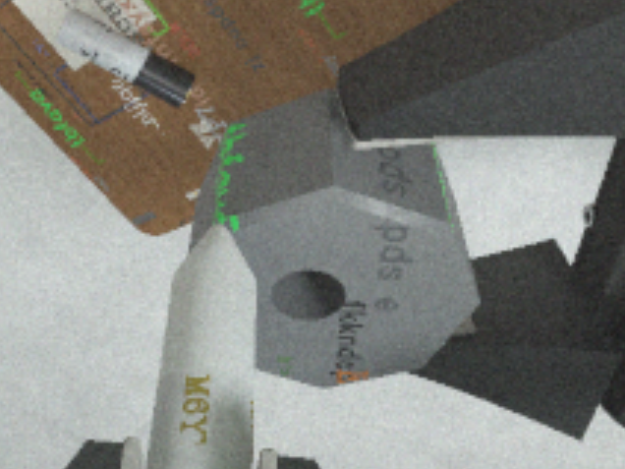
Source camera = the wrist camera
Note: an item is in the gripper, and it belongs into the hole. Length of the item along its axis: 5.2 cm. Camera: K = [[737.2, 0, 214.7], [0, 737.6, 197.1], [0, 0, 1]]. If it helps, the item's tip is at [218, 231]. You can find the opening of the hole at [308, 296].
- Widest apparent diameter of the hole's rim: 75 px
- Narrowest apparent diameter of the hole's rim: 50 px
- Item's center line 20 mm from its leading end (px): [208, 351]
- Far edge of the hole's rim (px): [305, 320]
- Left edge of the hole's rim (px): [270, 294]
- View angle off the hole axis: 48°
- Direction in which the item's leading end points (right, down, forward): [0.06, -0.66, 0.75]
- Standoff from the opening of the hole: 6.1 mm
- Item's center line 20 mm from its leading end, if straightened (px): [204, 350]
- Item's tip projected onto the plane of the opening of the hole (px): [221, 202]

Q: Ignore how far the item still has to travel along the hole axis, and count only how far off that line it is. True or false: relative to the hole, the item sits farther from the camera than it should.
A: False

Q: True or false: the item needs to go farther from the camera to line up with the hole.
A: True

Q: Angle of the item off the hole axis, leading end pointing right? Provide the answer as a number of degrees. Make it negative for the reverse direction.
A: -1
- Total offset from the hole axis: 23.2 mm
